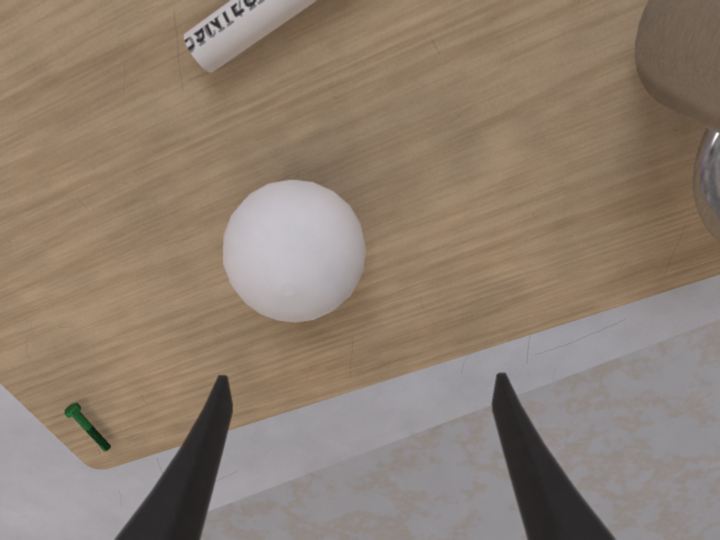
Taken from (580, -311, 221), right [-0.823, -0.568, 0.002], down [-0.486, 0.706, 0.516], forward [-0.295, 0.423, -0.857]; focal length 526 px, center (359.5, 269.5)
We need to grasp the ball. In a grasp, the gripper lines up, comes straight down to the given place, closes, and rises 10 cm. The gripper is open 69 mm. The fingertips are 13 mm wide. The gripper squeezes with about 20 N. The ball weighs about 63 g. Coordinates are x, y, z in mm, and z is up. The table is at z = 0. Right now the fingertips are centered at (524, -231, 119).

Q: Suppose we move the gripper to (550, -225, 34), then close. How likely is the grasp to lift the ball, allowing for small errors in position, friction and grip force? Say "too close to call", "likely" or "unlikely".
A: too close to call
